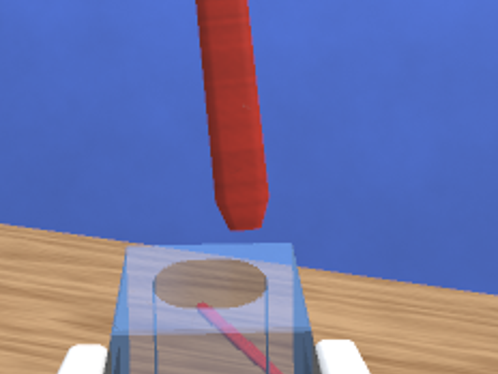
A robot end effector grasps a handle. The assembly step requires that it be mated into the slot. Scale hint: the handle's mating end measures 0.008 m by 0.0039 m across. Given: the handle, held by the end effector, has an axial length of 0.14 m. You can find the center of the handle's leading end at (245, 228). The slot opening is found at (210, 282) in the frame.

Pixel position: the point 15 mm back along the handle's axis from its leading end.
(234, 123)
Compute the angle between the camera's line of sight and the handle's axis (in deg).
76.9
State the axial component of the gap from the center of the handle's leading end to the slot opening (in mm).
4.1
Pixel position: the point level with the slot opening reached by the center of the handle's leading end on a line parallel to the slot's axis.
(245, 255)
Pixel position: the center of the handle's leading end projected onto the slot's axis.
(209, 253)
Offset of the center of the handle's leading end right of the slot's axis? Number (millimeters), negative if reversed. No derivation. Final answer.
5.2
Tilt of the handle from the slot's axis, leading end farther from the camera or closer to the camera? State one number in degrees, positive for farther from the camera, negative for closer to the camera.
-14.6
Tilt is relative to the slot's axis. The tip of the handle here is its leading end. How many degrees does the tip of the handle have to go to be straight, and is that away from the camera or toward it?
14.6°, away from the camera
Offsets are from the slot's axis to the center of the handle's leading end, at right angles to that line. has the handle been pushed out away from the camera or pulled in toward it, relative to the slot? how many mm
pushed out away from the camera, 7.0 mm
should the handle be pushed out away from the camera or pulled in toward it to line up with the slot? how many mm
pulled in toward the camera, 7.0 mm
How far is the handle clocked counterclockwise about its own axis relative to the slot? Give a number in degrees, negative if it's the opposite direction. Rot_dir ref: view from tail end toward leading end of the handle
0.6
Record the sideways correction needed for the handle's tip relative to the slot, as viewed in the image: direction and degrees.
Left, 4.9°
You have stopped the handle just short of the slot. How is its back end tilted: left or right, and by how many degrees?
Left, 4.9°
